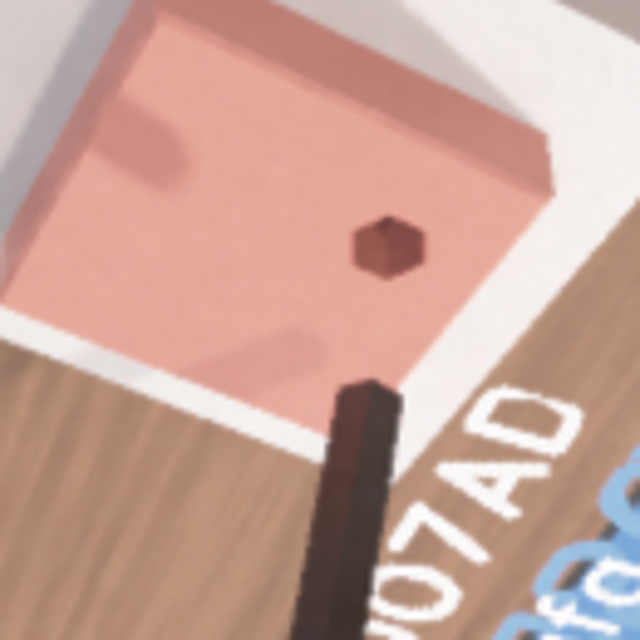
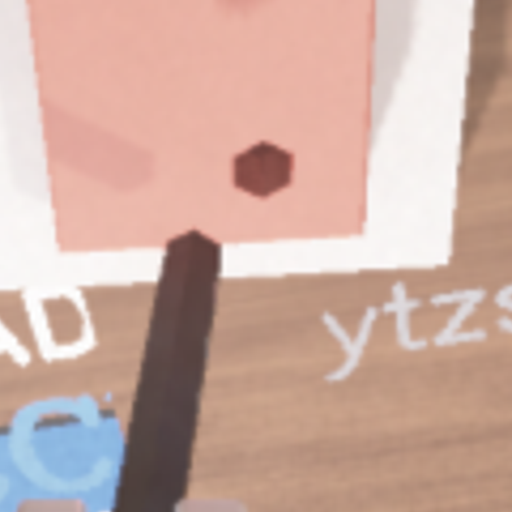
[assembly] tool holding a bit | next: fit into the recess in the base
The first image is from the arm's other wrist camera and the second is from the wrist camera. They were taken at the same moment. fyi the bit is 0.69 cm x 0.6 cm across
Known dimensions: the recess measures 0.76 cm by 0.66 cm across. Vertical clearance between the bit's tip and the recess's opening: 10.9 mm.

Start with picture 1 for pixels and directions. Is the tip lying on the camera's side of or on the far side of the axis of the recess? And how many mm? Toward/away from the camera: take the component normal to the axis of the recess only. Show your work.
Picture 1: tip at [370, 401], recess at [388, 248]
Picture 2: tip at [194, 255], recess at [263, 170]
Let g be the gap along the axis, d the offset away from picture 1's camera, and s the offset to the right in picture 1
s ≈ -2.0 mm
In picture 1 it looks 13.2 mm out along the axis: 0.63 g + 0.78 d + 0.01 s = 13.2
In picture 2 it looks -8.1 mm across the axis (right is positive): -0.88 d + 0.47 s = -8.1
Solving: g = 10.9 mm, d = 8.1 mm
=> Far side, 8.1 mm
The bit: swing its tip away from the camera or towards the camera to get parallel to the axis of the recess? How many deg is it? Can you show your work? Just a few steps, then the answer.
If it were straight, the bit would be seen about 44° from end-on
It's seen about 47° from end-on
Its rear end leans 47 - 44 = 3° away from the camera, so its tip points towards the camera
=> Away, 3°
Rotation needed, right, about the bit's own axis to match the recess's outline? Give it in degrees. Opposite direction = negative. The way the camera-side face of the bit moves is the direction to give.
-4
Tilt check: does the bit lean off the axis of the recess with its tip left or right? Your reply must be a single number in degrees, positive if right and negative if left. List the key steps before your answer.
Tip at [370, 401]
20 mm back along its center line: [338, 577]
If it were straight, that would be at [374, 571]
The difference has a component of 36.2 px left
At about 12.28 px/mm, that's 36.2 / 12.28 = 2.9 mm
Its rear end leans asin(2.9 / 20) = 8° that way, so its tip points right
=> +8
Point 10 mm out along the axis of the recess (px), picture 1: [391, 323]
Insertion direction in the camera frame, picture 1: [0.02, -0.76, 0.65]
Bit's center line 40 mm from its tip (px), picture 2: [152, 490]
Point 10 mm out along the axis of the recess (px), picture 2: [268, 225]
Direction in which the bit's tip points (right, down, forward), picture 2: [0.12, -0.69, 0.71]
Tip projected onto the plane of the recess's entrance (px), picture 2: [191, 195]
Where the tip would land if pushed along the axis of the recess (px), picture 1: [368, 318]
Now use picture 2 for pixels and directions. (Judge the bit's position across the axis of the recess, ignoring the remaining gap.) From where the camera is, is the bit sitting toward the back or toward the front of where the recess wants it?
back
